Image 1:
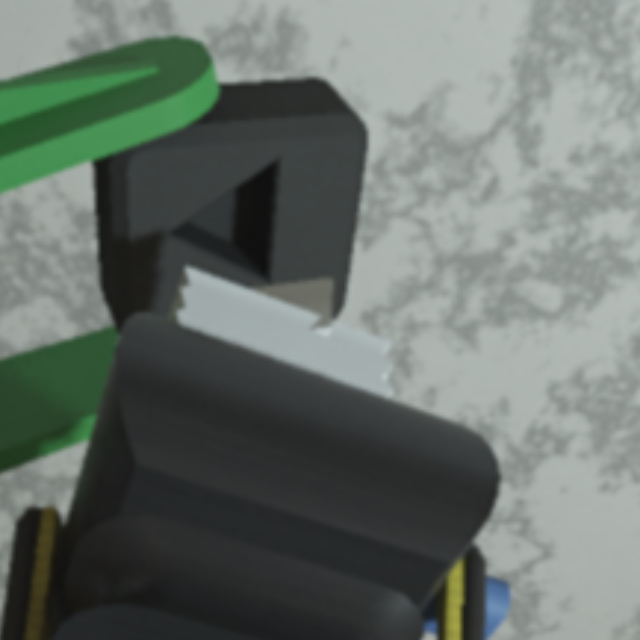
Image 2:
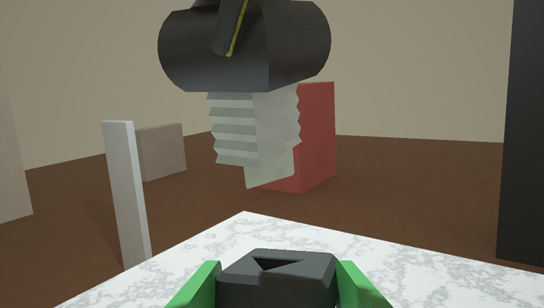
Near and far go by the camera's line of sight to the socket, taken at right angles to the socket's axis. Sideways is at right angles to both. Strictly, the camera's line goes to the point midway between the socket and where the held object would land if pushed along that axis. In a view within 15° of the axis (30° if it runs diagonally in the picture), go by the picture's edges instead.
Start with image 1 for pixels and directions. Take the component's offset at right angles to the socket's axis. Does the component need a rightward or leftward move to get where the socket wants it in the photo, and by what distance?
Rightward, 3.1 mm
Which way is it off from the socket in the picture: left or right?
Left
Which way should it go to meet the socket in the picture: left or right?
Right
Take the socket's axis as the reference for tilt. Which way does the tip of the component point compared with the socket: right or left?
Right
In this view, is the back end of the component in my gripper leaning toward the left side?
Yes
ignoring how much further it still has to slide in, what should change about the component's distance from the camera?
make it farther
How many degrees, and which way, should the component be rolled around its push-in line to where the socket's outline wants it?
16° counterclockwise.
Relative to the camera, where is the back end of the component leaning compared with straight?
Toward the camera
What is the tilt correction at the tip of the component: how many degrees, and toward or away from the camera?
12° toward the camera
